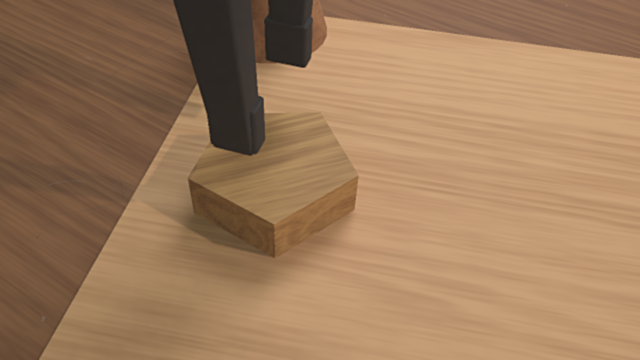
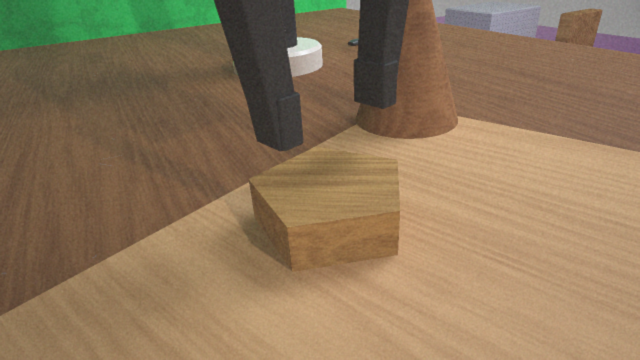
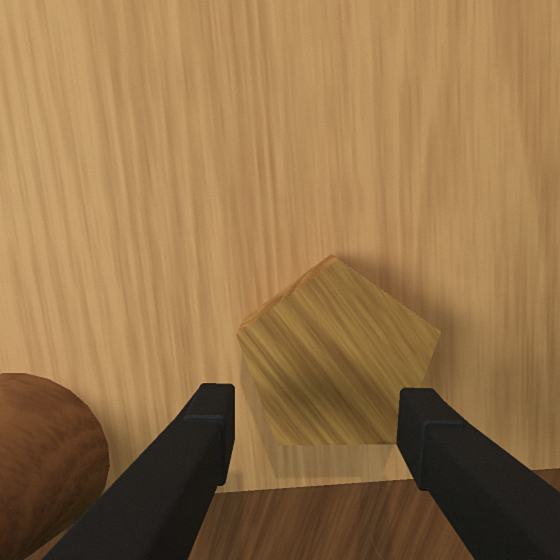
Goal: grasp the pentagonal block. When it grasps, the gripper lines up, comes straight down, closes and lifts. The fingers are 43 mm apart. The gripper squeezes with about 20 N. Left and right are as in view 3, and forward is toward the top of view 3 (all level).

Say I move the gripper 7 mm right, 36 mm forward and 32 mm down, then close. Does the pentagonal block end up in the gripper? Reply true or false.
false
